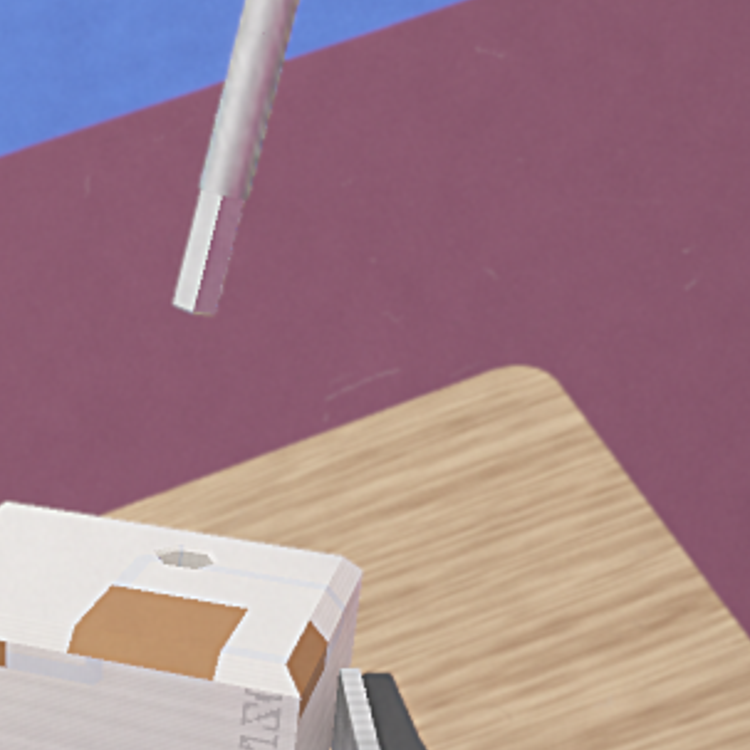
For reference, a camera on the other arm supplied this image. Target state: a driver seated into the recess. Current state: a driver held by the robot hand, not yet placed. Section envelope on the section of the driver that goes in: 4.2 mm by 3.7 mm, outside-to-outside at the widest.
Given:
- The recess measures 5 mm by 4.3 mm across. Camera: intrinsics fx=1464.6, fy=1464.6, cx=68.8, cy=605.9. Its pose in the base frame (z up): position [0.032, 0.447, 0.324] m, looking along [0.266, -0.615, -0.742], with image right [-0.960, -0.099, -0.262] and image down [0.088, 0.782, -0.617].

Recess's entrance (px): [186, 556]
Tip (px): [194, 309]
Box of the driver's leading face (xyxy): [172, 303, 215, 316]
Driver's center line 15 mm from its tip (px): [239, 132]
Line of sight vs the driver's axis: 80°
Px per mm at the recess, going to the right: 11.9
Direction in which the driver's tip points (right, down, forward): [-0.21, 0.90, 0.38]
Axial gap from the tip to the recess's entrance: 19 mm
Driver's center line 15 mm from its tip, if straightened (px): [207, 128]
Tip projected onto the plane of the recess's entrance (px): [179, 512]
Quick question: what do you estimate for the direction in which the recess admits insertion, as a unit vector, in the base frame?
[0.23, 0.48, -0.85]
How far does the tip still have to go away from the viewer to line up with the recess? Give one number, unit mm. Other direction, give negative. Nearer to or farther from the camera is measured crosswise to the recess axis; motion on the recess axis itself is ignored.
-11
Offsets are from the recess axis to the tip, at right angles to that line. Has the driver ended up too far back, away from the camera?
Yes
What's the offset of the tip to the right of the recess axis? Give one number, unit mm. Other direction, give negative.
-1
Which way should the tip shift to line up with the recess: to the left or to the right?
Right
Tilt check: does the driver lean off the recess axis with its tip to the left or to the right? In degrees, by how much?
10° left
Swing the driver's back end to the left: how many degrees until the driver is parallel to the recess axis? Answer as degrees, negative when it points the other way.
10
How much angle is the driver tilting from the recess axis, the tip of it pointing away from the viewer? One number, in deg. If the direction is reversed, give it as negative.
-1
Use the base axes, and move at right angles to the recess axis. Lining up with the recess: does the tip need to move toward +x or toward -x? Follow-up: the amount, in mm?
2 mm -x
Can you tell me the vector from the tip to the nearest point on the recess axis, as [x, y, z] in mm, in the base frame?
[-2.2, 9.7, 4.9]
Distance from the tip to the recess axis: 11 mm
